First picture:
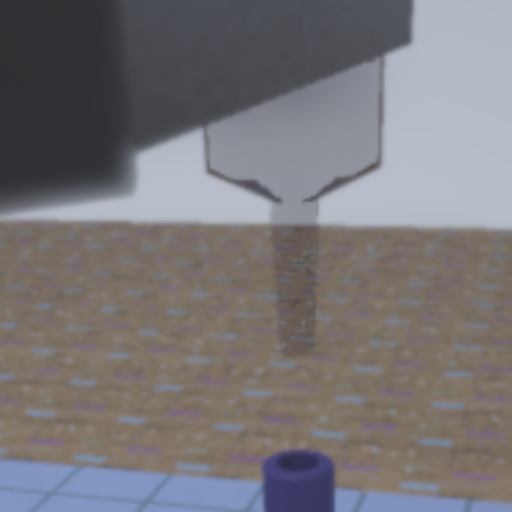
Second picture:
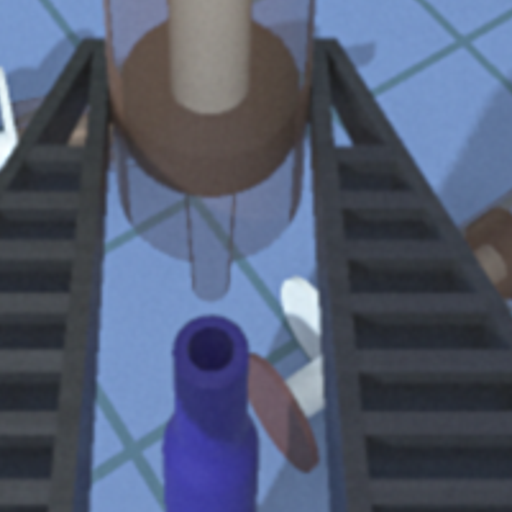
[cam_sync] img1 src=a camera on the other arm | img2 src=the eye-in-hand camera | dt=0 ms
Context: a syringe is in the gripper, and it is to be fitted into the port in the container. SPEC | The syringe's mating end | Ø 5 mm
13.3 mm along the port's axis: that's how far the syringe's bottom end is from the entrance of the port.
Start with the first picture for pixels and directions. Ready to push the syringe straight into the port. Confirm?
Yes. It's lined up and straight, so guide it straight in.
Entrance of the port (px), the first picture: [298, 462]
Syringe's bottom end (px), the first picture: [297, 352]
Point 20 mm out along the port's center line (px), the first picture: [295, 290]
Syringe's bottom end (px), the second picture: [210, 284]
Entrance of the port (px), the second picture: [210, 349]
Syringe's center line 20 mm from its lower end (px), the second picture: [210, 173]
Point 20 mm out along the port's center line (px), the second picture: [210, 250]
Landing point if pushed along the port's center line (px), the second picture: [210, 348]
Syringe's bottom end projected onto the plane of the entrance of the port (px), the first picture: [298, 461]

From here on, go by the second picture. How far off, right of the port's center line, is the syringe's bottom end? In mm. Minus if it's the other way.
0.0
